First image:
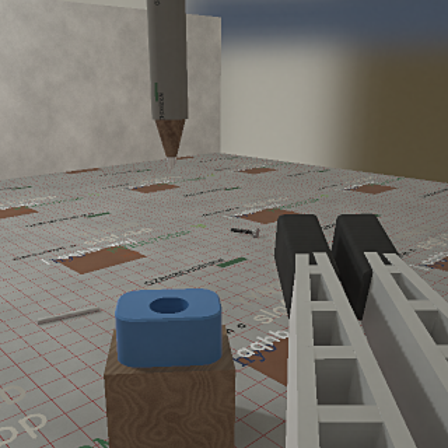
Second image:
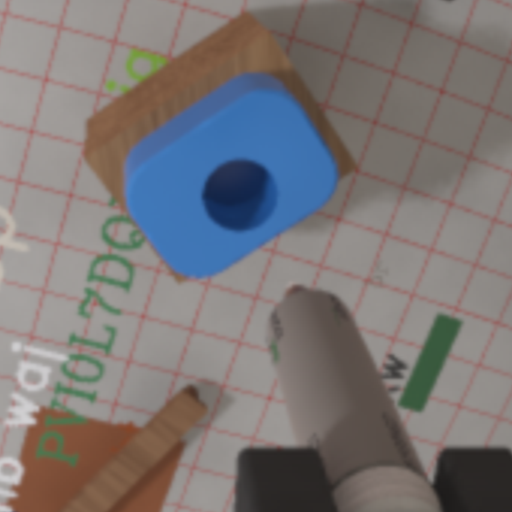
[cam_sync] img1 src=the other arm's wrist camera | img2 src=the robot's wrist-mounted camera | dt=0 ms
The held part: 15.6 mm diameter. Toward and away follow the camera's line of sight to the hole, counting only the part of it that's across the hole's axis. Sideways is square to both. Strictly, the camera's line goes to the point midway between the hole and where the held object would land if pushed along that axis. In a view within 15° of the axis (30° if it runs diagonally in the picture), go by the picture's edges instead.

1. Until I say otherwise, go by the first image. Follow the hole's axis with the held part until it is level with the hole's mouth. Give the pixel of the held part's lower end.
(175, 305)
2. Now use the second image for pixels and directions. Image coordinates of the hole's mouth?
(240, 195)
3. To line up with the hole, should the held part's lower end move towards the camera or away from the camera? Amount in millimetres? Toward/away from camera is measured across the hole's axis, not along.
0.5 mm away
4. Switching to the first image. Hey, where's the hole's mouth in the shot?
(168, 305)
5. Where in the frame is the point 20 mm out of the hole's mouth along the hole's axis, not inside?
(167, 265)
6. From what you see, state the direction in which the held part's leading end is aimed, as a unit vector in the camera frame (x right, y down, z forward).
[0.02, 0.96, 0.29]
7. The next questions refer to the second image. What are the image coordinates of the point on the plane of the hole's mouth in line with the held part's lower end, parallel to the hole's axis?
(250, 189)
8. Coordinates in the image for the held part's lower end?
(292, 285)
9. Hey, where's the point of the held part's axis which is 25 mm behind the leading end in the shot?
(313, 339)
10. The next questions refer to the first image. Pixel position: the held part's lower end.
(171, 169)
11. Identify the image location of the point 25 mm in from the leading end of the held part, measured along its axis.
(169, 110)
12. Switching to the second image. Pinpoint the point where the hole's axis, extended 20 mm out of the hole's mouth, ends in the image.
(250, 220)
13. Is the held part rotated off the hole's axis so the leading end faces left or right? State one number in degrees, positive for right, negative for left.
+0.7
